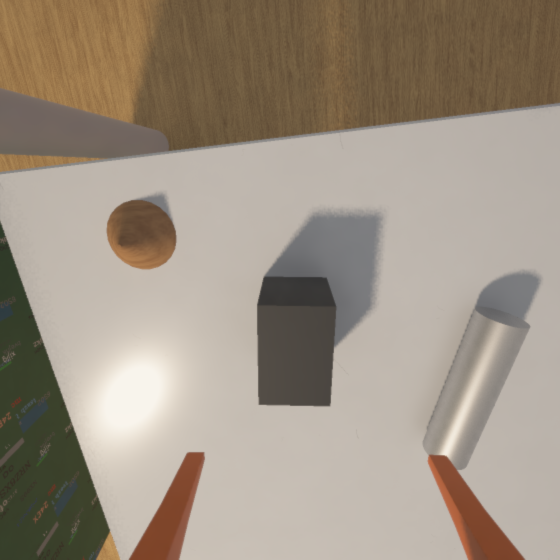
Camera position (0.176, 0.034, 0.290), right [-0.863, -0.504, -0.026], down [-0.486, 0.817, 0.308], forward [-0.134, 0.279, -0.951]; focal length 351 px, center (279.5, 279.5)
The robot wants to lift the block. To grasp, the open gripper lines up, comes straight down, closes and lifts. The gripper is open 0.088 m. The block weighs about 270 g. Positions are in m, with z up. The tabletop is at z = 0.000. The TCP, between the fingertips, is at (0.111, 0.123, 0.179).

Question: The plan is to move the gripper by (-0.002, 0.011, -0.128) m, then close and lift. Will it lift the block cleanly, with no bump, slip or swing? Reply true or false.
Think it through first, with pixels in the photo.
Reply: Open fingertips: (239, 333) and (356, 333)
Their height above the table: 0.051 m
Way in: clear.
The fingers overlap it by 0.015 m from their tips.
Width at the pads: 0.054 m
Once gripped, the pads press on it head-on.
Weight: about 270 g
Center of mass: (294, 337), 0.012 m horizontally from the middle of where it's gripped
The pads can hold that.
Answer: true
